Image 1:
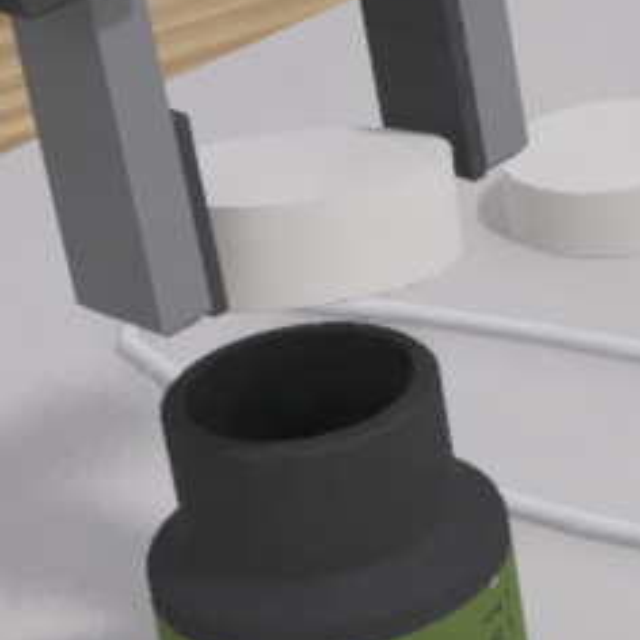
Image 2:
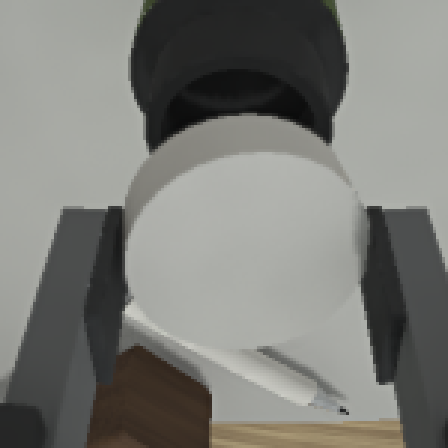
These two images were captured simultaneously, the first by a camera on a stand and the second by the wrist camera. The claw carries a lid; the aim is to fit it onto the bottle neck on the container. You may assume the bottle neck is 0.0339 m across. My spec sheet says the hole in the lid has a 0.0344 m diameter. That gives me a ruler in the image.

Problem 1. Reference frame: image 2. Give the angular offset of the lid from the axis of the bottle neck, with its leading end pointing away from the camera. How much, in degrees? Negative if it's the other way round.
+7.3

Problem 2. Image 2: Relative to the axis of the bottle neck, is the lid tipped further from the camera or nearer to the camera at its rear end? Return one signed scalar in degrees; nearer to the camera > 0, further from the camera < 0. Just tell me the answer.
+7.3

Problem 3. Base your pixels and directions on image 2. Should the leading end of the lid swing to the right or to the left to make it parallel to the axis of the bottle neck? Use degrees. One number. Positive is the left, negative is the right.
-8.7

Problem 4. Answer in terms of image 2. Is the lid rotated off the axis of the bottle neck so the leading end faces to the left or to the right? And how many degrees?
8.7° left

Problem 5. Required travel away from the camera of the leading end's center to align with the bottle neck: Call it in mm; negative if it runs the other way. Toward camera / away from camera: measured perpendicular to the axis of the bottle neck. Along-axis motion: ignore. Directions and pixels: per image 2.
-4.5

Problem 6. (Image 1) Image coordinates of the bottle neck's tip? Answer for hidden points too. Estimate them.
(299, 384)

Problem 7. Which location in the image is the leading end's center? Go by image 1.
(302, 267)

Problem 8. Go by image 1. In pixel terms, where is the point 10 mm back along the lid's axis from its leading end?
(292, 184)

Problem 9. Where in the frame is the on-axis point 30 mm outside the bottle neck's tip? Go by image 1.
(258, 157)

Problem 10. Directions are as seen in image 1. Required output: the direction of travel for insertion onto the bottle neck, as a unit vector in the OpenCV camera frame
[0.08, 0.87, 0.48]

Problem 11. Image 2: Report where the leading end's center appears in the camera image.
(238, 216)

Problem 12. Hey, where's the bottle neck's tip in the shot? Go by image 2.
(238, 135)

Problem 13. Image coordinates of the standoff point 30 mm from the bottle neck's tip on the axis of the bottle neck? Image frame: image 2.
(237, 251)

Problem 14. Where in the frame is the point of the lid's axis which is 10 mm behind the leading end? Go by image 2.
(248, 252)

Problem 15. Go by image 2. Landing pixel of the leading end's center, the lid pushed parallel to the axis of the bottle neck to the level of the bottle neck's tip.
(239, 155)

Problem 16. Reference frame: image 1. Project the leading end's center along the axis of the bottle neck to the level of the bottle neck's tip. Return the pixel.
(325, 393)
